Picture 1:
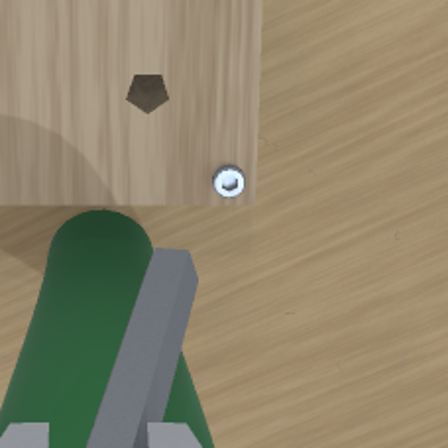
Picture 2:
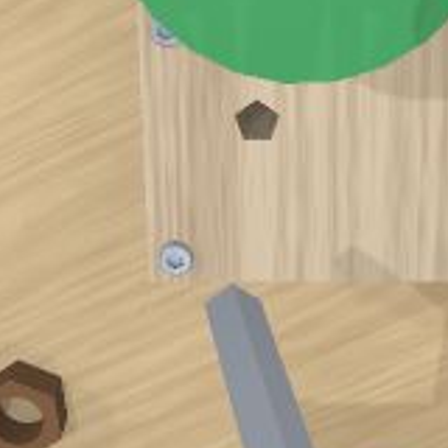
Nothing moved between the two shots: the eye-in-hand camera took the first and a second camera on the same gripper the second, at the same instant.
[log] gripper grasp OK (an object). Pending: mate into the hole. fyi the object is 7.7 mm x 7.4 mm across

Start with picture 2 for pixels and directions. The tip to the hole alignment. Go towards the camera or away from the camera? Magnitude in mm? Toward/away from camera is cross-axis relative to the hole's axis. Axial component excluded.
Towards, 1 mm
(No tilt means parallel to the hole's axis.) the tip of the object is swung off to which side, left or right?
left
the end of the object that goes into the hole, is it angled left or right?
left
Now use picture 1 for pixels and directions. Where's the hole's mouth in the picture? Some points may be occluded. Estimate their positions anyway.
(147, 92)
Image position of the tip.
(172, 269)
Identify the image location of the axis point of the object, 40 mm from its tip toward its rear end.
(125, 422)
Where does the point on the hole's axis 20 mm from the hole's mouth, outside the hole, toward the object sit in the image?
(151, 127)
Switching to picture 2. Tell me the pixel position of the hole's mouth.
(257, 121)
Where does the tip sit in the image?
(232, 309)
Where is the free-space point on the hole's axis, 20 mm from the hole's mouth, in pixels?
(253, 157)
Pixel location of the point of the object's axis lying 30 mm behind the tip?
(266, 419)
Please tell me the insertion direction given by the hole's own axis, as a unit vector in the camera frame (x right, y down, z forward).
[0.00, -0.33, 0.95]
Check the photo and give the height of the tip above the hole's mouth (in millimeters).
80 mm
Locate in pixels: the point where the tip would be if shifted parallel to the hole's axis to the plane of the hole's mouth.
(253, 125)
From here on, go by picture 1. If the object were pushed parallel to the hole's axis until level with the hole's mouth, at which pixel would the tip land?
(151, 89)
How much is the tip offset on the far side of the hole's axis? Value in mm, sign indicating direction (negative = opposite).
-1
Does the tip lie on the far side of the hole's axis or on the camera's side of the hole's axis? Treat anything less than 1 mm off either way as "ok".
ok
